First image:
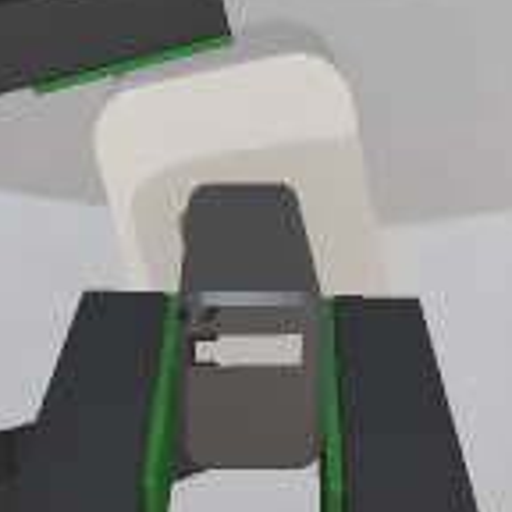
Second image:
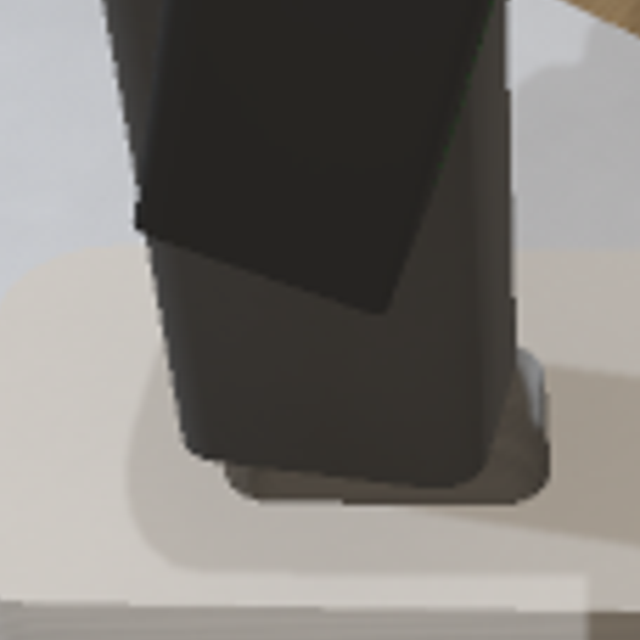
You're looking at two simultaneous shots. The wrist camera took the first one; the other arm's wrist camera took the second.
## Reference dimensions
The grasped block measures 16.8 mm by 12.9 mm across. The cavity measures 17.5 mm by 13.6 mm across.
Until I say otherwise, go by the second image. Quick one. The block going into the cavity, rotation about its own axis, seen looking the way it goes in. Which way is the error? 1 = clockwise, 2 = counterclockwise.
1

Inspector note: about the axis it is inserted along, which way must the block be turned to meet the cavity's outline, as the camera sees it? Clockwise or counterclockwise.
counterclockwise

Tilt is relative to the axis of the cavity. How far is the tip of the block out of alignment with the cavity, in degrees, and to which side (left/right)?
3 degrees, right

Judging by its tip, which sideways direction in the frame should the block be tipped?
Left

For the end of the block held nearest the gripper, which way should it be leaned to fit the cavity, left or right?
right

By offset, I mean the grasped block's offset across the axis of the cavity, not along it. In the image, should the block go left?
No
